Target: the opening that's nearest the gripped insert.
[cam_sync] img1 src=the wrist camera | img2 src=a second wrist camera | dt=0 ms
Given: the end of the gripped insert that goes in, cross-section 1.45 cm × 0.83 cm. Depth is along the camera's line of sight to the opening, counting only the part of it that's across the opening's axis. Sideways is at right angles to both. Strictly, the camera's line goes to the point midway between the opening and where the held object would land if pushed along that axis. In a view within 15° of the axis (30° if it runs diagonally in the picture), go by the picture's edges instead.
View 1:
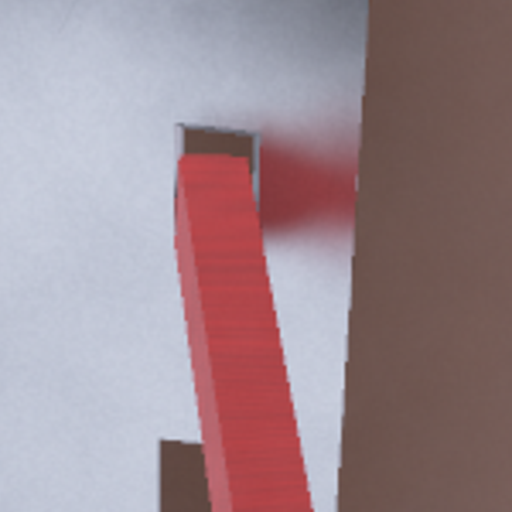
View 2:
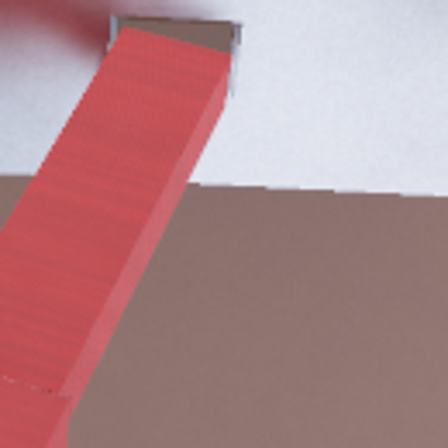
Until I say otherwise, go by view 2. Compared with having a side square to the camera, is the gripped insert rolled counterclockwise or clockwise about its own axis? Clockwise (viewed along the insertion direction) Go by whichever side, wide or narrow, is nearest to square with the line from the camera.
counterclockwise
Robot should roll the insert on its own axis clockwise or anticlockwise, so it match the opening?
anticlockwise
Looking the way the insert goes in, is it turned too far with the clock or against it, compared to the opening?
With it
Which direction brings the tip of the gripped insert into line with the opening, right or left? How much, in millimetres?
0 mm
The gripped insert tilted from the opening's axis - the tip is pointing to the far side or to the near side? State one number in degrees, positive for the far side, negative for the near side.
-12
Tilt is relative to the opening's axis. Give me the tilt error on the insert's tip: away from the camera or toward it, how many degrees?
Toward the camera, 12°
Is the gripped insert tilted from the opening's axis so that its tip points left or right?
right
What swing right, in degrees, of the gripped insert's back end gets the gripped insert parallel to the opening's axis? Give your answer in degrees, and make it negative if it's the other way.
21
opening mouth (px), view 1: [216, 192]
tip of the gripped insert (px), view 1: [209, 202]
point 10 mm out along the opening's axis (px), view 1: [204, 220]
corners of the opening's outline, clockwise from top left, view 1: [181, 130], [253, 138], [250, 252], [181, 244]
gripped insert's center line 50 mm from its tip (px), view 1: [259, 503]
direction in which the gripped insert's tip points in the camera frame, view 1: [-0.21, -0.79, 0.57]
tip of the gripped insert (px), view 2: [175, 66]
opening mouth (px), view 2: [173, 57]
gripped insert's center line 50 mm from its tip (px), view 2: [32, 327]
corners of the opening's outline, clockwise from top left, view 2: [117, 21], [235, 28], [228, 93], [113, 87]
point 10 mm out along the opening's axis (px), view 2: [176, 87]
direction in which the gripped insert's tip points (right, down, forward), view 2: [0.34, -0.69, 0.64]
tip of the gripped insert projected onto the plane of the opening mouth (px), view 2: [173, 55]
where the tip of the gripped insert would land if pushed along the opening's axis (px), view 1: [214, 192]
